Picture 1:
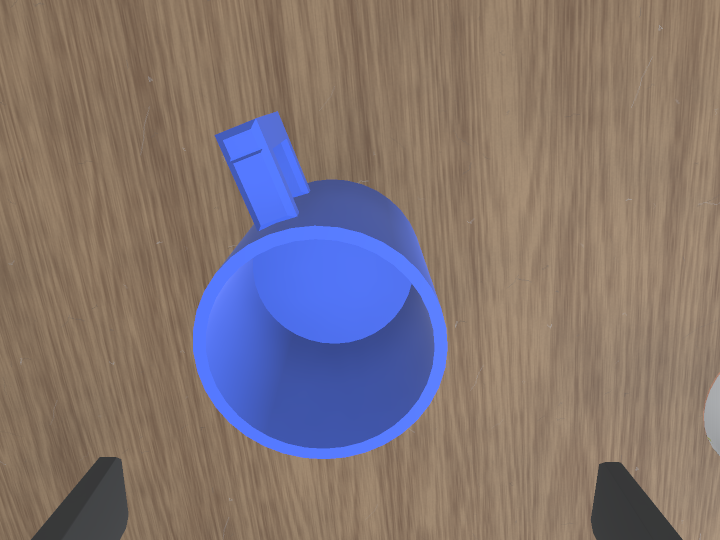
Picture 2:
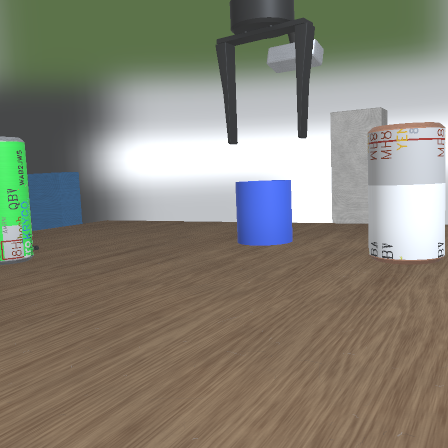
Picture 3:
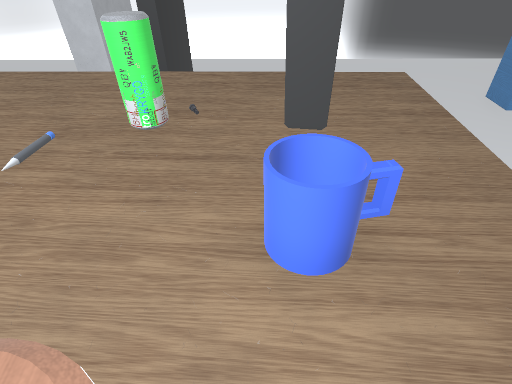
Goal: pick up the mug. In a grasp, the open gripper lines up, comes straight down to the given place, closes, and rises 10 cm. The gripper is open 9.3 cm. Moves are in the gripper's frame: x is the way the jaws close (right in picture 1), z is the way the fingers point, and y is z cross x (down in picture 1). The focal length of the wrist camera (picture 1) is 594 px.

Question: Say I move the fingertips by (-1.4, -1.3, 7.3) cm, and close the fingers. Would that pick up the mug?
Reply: Yes

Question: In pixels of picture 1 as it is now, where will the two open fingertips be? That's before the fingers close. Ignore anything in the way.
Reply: (165, 296) and (466, 299)

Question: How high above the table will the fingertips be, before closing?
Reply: 5.0 cm
